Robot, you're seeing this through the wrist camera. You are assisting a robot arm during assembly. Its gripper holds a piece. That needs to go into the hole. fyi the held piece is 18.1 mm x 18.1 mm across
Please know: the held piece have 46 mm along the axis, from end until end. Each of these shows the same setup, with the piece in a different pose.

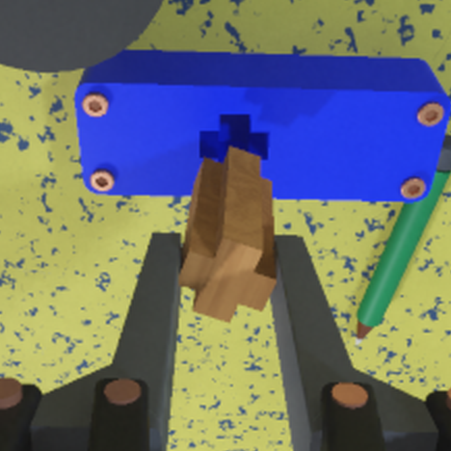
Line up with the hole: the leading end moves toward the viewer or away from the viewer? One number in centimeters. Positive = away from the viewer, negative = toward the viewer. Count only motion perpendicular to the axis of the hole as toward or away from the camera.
-0.22
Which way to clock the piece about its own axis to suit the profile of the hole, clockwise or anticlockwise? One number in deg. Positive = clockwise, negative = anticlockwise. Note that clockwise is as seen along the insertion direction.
-18.0
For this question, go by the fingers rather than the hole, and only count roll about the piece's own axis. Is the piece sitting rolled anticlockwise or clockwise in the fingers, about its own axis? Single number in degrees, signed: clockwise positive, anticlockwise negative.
18.2
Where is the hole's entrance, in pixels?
[234, 145]

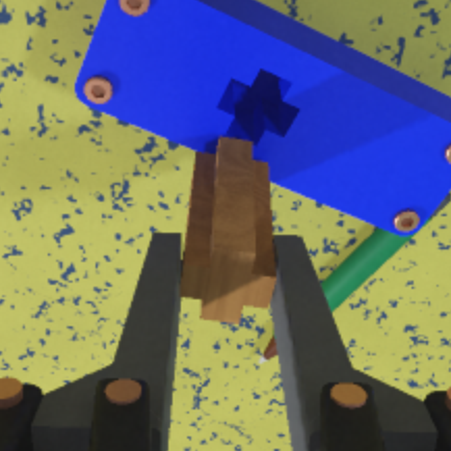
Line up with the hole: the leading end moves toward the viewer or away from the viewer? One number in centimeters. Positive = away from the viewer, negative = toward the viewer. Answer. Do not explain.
-1.51
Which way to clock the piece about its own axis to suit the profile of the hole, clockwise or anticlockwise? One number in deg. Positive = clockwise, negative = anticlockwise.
16.5
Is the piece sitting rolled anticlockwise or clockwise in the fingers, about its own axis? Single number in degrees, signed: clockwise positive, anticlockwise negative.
7.4
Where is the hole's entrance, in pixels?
[258, 108]

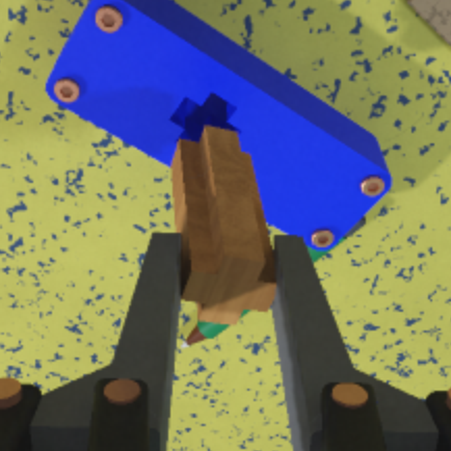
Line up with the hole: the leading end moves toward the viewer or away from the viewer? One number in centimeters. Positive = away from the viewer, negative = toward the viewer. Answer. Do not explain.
0.22
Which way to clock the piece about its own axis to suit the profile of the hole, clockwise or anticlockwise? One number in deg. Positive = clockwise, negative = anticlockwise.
17.1
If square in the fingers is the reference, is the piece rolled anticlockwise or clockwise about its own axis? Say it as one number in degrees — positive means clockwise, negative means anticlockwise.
15.6
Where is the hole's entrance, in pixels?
[205, 125]

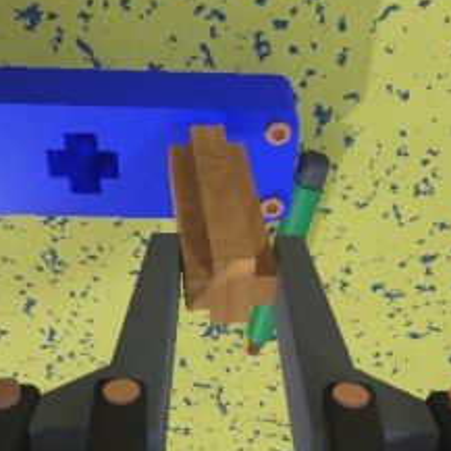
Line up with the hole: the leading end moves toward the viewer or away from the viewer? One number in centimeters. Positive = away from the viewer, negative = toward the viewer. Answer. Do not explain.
1.48
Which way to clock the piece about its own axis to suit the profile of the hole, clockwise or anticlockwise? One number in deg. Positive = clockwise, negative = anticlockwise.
0.0
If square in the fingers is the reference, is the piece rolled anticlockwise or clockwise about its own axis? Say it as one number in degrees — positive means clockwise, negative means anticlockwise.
0.3
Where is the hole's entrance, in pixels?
[83, 164]

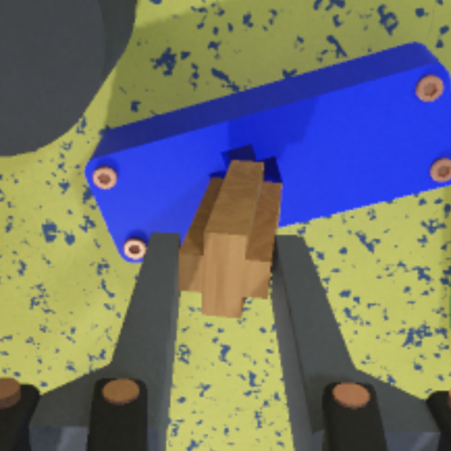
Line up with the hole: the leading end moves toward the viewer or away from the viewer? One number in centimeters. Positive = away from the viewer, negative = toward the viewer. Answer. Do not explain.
0.00
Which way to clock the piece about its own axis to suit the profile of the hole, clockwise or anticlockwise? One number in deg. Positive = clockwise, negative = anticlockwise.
-19.1
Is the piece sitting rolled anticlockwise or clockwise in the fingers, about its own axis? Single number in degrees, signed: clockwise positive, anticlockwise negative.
0.7
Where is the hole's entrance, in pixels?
[245, 178]

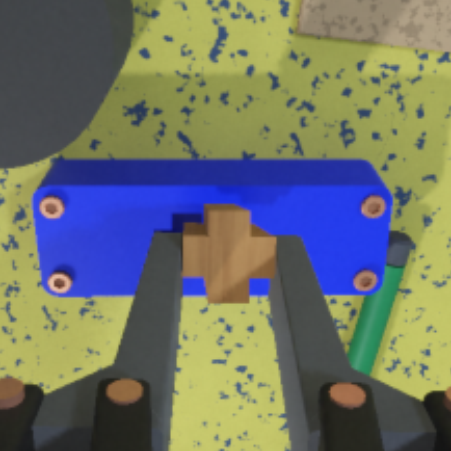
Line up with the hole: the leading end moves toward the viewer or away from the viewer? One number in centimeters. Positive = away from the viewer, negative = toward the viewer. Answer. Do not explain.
0.61
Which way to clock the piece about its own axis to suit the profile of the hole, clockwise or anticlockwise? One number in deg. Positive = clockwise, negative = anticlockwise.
-1.3
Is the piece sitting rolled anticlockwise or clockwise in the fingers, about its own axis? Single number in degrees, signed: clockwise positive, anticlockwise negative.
-0.5
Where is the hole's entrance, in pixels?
[187, 243]
